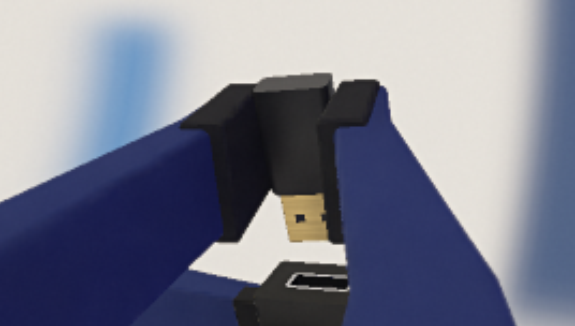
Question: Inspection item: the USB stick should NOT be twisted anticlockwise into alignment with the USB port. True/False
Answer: True
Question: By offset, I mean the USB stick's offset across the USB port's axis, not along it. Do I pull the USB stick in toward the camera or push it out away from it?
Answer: Pull it in toward the camera, 2.4 mm.
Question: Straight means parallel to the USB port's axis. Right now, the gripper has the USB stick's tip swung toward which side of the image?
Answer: Right
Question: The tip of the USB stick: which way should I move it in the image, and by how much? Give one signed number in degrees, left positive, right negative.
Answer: 3°
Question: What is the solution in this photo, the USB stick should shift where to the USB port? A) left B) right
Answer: A
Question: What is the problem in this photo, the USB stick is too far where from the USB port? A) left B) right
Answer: B
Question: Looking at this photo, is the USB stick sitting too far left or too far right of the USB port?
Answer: It's sitting too far right.
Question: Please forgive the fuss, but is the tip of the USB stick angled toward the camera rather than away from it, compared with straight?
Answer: No
